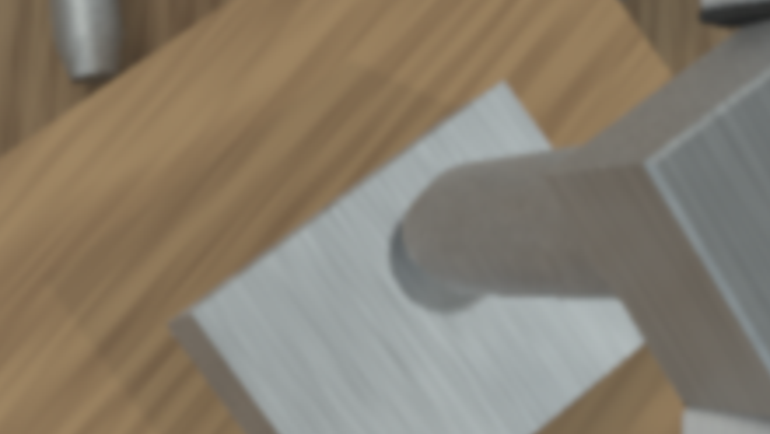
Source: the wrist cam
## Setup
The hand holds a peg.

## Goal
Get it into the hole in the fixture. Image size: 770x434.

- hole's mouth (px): [444, 255]
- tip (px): [441, 231]
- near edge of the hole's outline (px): [397, 273]
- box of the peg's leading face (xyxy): [402, 188, 480, 273]
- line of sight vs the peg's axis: 25°
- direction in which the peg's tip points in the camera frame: [-0.25, 0.01, 0.97]
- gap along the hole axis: 40.6 mm
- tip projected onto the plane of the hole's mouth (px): [339, 272]
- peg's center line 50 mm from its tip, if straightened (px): [643, 149]

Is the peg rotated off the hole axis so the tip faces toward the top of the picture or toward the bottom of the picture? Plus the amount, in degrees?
up, 8°

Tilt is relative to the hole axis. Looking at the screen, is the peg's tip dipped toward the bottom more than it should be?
No

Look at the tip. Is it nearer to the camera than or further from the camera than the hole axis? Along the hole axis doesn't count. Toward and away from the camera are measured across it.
nearer
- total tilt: 8°
